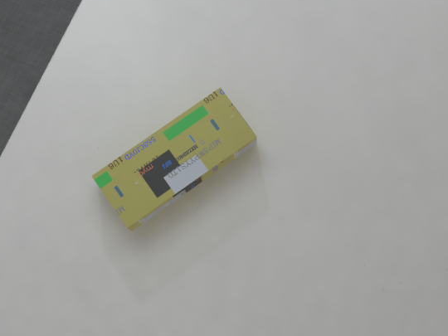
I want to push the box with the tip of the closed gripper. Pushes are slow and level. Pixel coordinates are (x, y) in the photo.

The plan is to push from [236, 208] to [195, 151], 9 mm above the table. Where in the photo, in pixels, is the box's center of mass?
[176, 159]

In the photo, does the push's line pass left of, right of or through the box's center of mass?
Right of it

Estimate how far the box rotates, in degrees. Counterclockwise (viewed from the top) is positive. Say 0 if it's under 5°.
22
